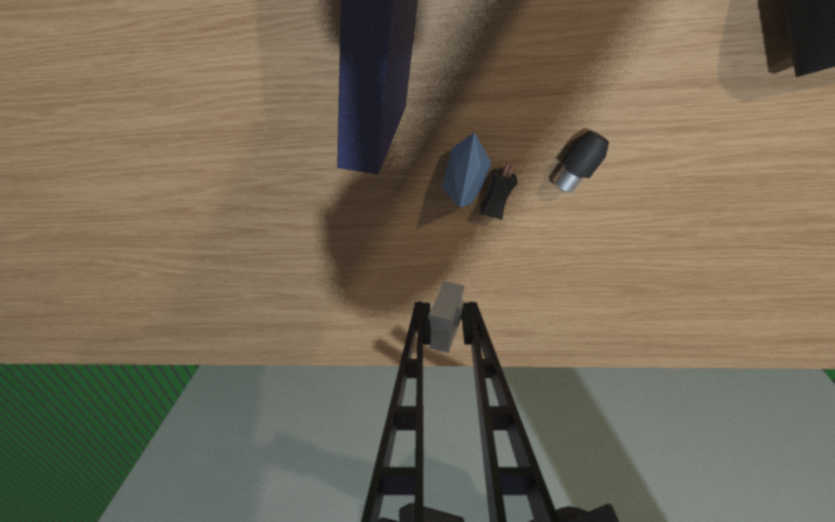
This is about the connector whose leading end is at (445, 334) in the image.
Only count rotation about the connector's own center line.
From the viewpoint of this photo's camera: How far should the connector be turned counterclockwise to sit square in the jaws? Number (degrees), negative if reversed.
19
